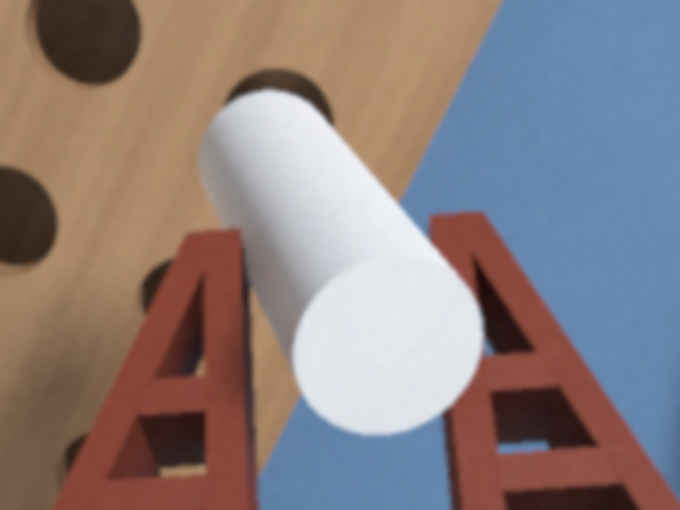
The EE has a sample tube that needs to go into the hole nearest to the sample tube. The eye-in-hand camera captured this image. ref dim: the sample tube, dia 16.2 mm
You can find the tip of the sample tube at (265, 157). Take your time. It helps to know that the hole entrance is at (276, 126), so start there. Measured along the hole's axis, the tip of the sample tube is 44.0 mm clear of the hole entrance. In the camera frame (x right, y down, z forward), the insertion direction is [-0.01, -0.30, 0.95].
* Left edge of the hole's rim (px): (220, 126)
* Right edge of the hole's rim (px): (333, 126)
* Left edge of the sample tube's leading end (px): (204, 161)
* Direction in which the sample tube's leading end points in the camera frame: [-0.23, -0.44, 0.87]
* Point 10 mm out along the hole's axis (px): (274, 134)
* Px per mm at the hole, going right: 6.7
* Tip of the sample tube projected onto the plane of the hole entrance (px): (276, 118)
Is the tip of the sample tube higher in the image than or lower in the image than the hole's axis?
Higher
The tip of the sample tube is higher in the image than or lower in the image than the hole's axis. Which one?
Higher
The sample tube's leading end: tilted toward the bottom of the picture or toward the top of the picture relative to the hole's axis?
Up
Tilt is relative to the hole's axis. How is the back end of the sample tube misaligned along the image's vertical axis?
Tilted down
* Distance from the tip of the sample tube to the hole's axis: 1.2 mm
